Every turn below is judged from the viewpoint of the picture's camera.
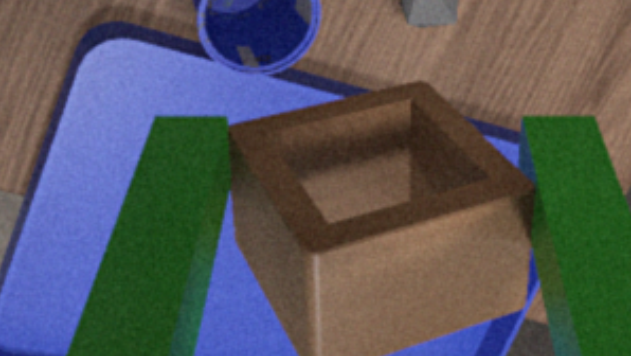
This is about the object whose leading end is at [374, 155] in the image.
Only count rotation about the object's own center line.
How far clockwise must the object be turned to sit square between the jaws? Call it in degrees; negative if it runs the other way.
25.0
